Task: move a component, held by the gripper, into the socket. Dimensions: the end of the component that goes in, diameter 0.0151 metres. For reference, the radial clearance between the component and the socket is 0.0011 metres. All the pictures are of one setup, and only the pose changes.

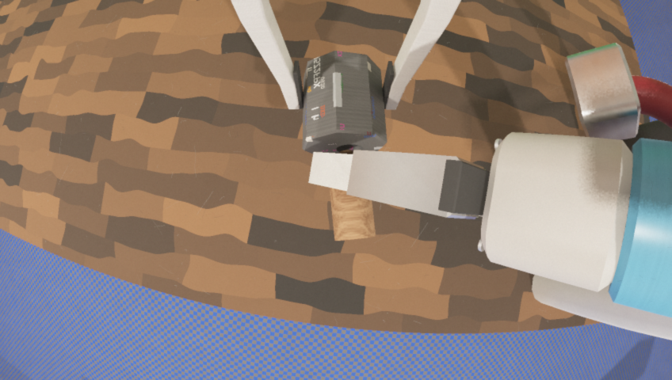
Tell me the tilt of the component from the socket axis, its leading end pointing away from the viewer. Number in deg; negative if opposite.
-4
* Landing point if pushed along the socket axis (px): (345, 150)

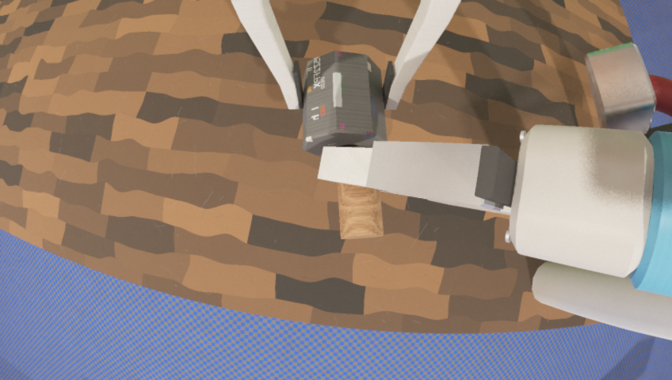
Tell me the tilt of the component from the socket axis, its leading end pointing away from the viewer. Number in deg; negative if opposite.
1
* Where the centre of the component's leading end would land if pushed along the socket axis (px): (355, 147)
